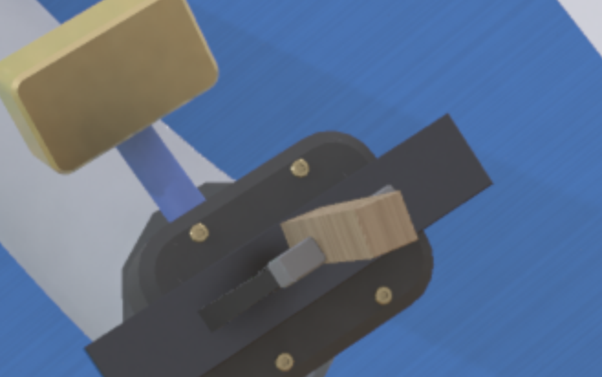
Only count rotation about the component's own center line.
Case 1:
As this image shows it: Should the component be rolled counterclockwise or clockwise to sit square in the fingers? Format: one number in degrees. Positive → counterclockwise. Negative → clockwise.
11

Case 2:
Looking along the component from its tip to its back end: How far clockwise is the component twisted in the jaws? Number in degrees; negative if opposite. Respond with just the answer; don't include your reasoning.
11
